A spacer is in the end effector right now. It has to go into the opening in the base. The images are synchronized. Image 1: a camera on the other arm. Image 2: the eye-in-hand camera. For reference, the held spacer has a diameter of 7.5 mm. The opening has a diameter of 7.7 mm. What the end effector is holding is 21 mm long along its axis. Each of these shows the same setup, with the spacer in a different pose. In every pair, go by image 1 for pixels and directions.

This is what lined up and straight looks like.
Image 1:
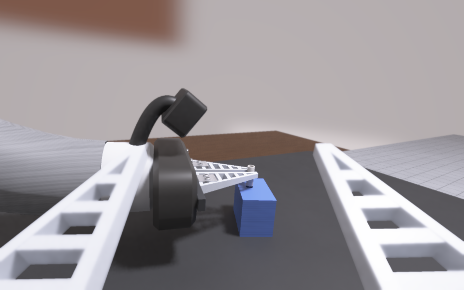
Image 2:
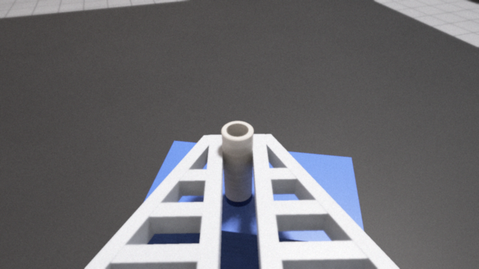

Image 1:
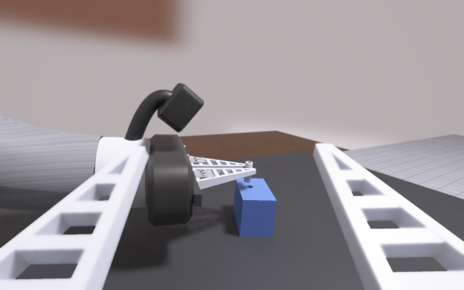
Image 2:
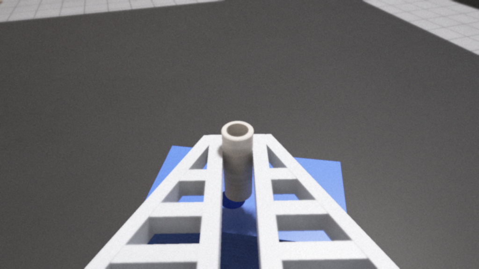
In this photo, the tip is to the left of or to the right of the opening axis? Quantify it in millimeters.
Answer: left, 2.4 mm
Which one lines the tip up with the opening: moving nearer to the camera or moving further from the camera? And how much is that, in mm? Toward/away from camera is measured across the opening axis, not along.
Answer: further, 2.8 mm
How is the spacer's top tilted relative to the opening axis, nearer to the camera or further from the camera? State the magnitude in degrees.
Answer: 0°
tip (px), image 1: [247, 181]
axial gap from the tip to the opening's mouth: 6.8 mm

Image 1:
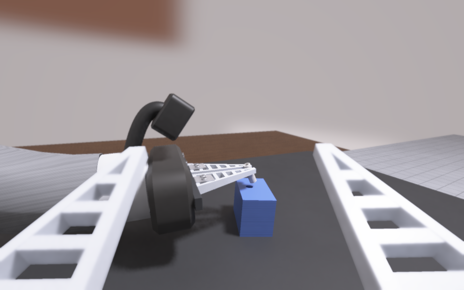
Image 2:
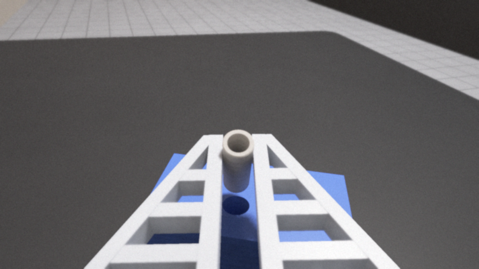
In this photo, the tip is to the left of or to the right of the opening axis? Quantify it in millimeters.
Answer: right, 3.6 mm
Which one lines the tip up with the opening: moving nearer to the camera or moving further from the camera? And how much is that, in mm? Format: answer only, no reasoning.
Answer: nearer, 1.6 mm
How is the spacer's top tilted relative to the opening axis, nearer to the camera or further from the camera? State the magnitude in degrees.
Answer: nearer, 9°
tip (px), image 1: [253, 181]
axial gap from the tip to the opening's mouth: 5.7 mm
